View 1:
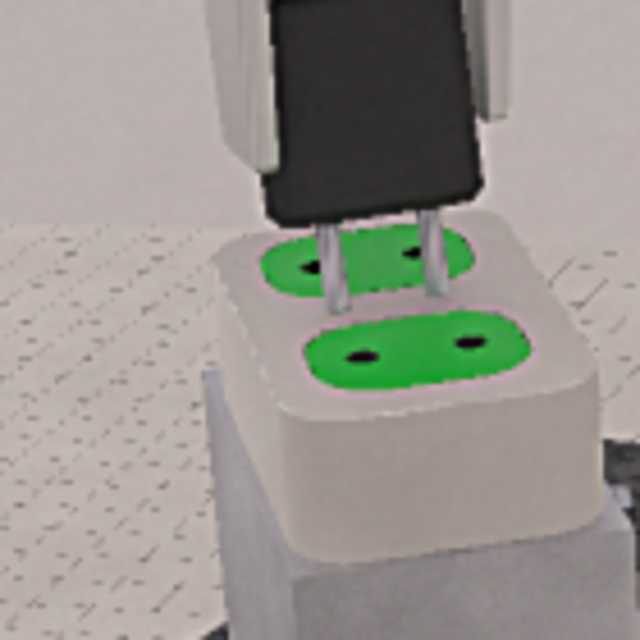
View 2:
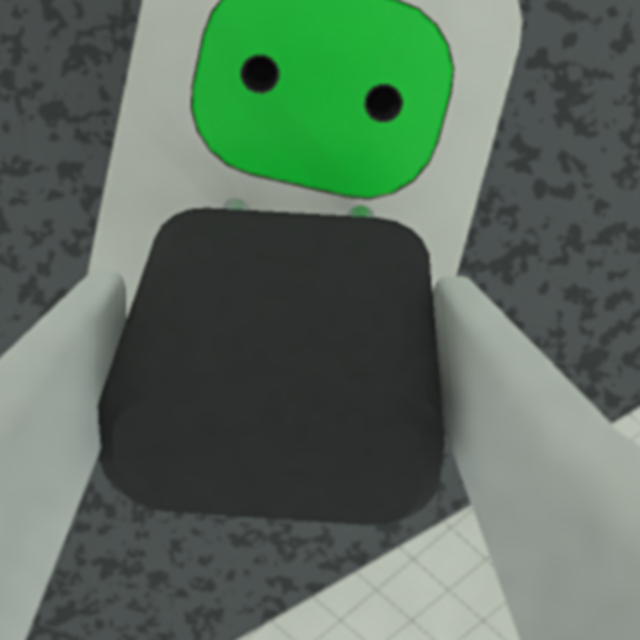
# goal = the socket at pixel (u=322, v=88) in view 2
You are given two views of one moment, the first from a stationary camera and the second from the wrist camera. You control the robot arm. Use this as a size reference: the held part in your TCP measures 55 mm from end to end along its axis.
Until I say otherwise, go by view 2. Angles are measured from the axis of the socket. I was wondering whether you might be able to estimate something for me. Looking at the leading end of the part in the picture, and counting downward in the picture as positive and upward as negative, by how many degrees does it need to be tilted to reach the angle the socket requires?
+18°
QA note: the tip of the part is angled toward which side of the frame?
Right
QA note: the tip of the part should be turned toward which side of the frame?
Left
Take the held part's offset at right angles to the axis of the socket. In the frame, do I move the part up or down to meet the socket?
up
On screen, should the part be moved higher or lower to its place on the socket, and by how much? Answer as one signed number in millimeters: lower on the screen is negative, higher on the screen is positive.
+18.7 mm
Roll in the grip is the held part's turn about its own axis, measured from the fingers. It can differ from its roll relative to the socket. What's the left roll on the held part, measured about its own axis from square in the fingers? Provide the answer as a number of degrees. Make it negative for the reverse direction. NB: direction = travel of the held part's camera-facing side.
0
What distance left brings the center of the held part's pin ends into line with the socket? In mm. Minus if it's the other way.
-3.5
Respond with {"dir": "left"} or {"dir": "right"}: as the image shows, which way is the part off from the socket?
{"dir": "left"}
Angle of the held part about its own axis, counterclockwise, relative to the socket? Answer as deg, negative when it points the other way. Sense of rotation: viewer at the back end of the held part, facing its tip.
11
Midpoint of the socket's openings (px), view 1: (416, 349)
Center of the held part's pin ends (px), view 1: (389, 303)
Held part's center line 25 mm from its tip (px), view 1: (370, 160)
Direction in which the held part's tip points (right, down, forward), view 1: [0.13, 0.97, 0.20]
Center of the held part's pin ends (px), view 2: (298, 212)
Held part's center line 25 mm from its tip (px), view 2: (286, 306)
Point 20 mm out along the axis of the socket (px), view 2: (325, 102)
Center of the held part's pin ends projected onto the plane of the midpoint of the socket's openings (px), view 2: (298, 211)
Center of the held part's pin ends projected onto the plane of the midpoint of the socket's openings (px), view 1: (389, 309)
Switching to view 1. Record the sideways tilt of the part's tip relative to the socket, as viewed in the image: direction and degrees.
Right, 4°
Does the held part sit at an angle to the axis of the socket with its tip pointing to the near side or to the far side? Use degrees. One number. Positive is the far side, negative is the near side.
-18
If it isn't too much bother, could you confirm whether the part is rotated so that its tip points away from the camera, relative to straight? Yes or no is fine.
No
